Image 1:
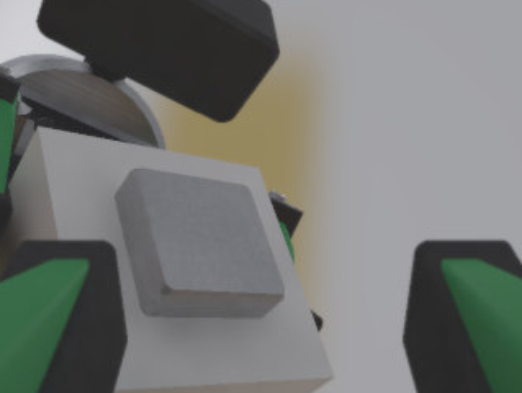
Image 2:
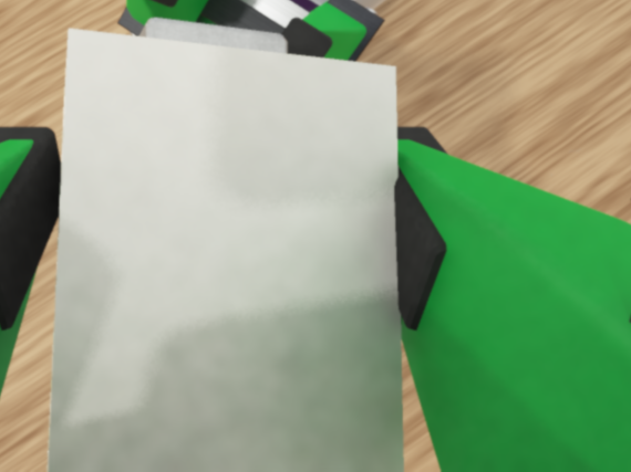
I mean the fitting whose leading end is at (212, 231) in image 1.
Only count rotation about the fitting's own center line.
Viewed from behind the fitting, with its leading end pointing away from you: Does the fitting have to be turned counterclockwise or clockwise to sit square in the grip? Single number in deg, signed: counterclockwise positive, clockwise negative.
18
